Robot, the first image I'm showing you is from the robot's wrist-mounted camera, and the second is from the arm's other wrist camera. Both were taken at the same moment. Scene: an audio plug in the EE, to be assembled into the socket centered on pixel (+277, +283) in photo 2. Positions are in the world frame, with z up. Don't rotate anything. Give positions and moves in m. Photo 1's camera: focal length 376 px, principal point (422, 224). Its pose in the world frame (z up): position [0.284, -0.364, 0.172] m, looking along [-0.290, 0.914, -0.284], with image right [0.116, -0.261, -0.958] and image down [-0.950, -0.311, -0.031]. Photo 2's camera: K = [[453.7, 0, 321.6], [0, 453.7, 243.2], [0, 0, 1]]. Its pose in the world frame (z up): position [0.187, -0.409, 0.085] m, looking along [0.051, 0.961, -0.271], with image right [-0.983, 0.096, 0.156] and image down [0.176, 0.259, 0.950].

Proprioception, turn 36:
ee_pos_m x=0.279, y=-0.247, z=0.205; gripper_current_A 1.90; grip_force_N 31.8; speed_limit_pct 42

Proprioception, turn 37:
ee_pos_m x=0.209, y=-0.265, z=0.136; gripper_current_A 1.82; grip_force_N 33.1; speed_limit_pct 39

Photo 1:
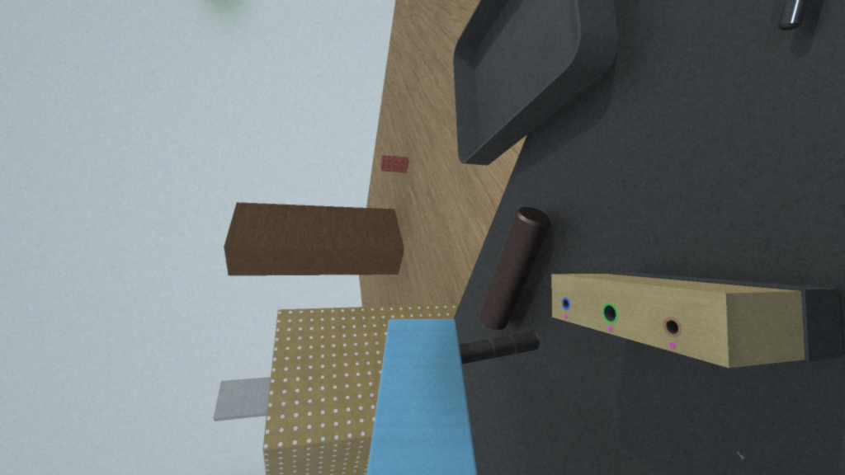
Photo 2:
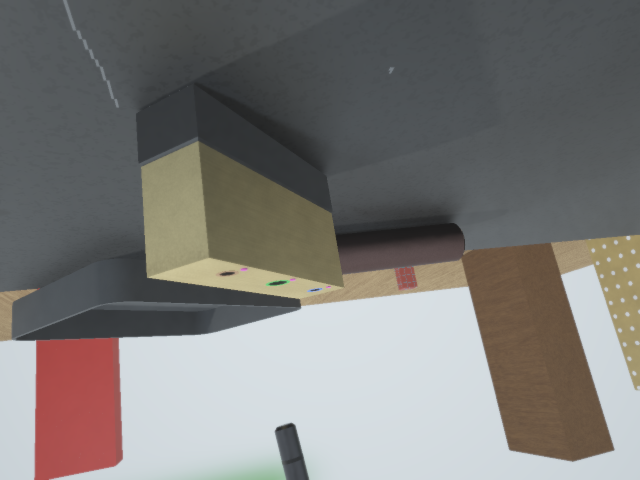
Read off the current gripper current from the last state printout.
1.82 A
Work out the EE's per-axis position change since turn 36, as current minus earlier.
x=-0.070, y=-0.018, z=-0.069
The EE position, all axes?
x=0.209, y=-0.265, z=0.136
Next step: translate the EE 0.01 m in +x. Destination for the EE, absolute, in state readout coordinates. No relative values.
x=0.219, y=-0.265, z=0.136
